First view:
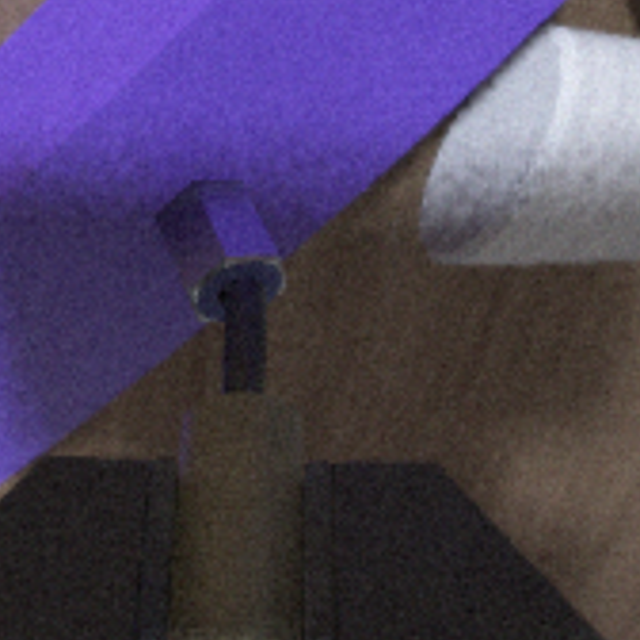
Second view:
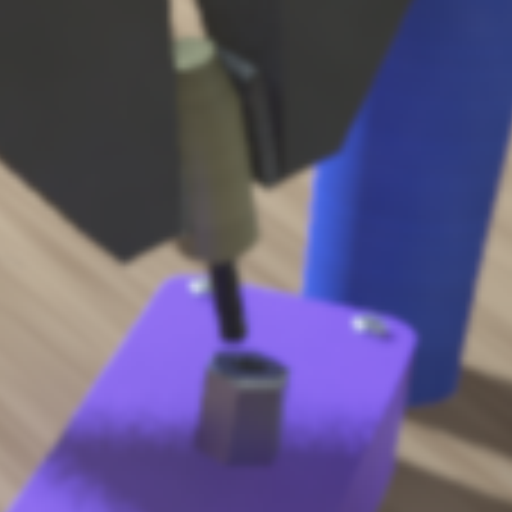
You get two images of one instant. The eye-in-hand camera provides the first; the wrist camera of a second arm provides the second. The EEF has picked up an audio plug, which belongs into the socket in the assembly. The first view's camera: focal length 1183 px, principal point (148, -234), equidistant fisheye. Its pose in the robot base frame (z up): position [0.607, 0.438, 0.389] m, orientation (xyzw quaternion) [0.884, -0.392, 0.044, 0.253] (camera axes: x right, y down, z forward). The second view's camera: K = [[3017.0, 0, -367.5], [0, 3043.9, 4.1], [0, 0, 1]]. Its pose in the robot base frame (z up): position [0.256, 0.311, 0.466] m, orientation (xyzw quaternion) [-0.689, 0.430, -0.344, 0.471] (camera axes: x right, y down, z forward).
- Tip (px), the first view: (246, 285)
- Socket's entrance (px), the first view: (239, 291)
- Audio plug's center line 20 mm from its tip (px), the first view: (240, 488)
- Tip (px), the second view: (235, 339)
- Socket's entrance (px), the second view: (248, 365)
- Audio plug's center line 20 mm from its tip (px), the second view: (209, 192)
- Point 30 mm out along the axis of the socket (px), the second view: (286, 111)
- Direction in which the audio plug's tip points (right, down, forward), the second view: [0.24, 0.85, 0.48]
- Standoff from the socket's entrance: 1.8 mm
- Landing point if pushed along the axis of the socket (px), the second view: (232, 354)
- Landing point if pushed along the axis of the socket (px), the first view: (239, 270)
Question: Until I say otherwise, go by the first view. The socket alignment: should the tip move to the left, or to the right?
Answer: Left
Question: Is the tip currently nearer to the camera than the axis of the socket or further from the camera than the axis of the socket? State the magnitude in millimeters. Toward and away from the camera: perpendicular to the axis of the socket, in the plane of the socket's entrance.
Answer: 2.9 mm nearer
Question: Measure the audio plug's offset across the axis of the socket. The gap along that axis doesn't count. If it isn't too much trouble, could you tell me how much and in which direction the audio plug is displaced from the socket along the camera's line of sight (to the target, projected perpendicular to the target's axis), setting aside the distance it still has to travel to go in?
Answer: 2.9 mm toward the camera
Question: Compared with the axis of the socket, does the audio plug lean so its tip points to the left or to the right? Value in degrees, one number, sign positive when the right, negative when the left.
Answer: +20
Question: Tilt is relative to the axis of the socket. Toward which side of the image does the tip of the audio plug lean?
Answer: Right
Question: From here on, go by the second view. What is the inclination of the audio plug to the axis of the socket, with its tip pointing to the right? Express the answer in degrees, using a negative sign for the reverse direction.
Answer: +14
